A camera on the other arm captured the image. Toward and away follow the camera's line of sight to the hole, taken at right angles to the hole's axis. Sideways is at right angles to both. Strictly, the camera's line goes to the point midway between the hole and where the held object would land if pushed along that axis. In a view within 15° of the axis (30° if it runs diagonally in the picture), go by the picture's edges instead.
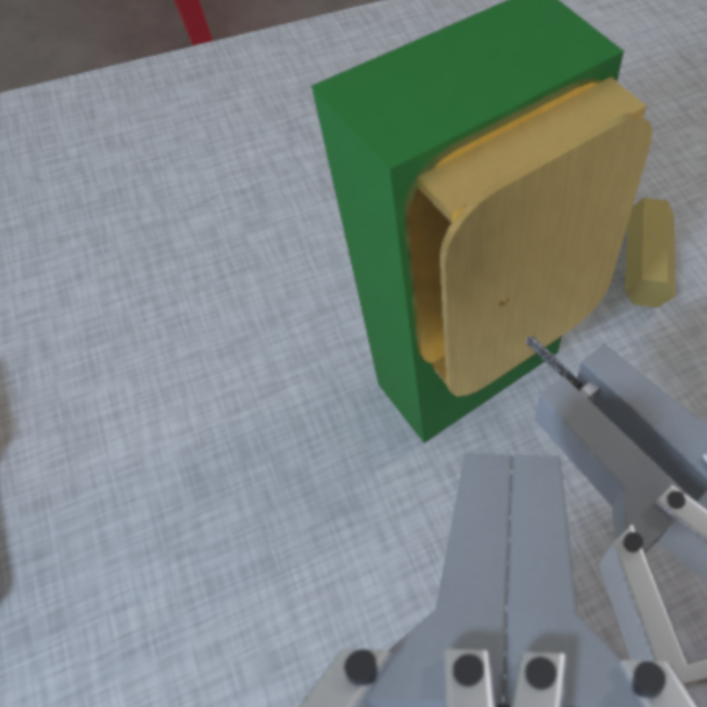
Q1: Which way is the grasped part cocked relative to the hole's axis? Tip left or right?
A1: left

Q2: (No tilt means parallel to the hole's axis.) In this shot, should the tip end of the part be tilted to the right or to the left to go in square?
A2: It should be tilted to the right.

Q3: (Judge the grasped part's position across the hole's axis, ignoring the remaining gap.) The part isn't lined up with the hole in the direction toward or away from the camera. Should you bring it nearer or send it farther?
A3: Nearer
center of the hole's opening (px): (504, 301)
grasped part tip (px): (528, 339)
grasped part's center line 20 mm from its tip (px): (579, 386)
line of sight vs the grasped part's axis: 70°
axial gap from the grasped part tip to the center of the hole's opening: 11.8 mm
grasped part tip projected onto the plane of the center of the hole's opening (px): (502, 310)
